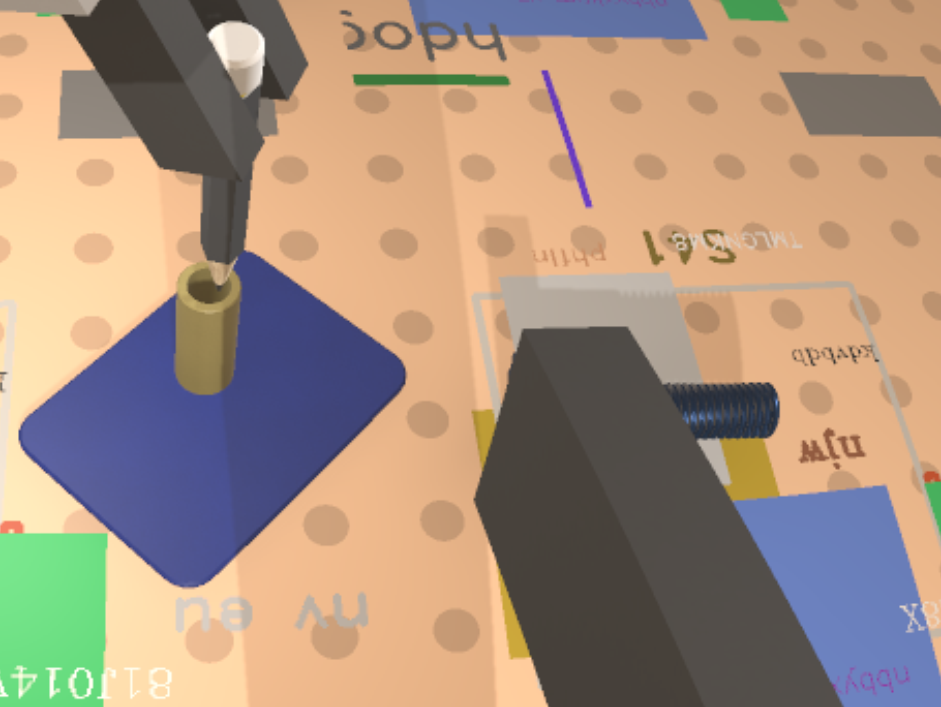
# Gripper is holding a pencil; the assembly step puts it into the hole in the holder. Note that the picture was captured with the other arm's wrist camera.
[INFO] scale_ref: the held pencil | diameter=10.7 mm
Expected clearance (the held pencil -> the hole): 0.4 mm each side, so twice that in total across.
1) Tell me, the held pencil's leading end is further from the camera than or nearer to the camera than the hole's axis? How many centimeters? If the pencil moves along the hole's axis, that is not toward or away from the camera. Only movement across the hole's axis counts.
0.12 cm nearer

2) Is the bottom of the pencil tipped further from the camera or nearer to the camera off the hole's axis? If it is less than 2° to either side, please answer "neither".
Further
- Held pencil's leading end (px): (218, 289)
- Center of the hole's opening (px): (209, 285)
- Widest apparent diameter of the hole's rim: 45 px
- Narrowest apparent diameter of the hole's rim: 36 px
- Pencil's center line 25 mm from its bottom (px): (222, 244)
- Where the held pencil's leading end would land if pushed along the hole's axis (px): (218, 290)
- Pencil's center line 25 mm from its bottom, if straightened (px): (222, 226)
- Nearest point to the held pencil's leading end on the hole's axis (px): (209, 285)
